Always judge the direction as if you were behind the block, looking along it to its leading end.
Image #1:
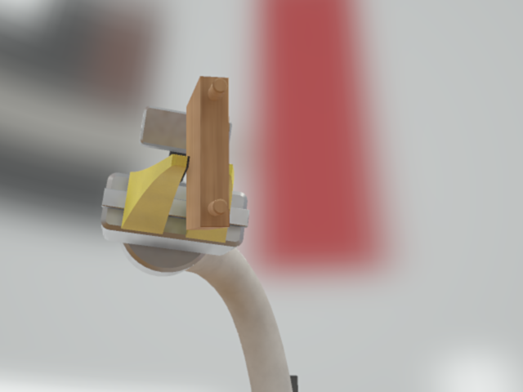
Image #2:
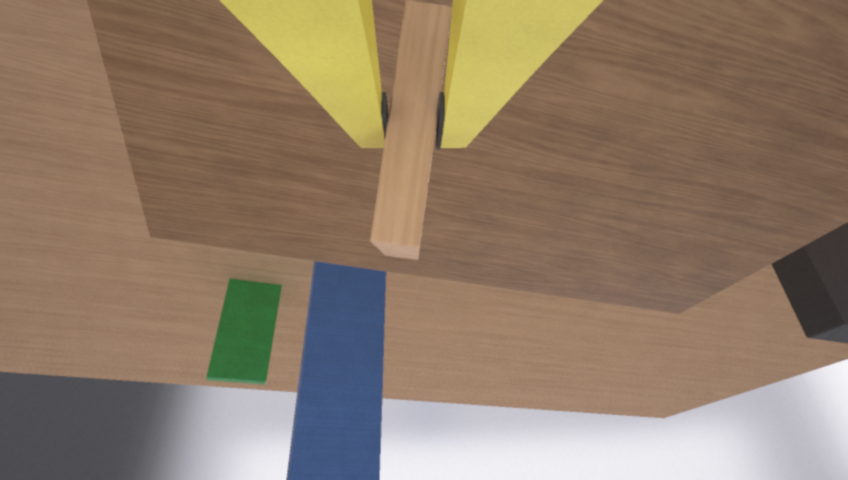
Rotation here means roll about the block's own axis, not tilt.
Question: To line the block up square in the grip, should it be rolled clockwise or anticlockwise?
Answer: Anticlockwise

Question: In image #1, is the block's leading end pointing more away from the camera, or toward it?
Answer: Toward
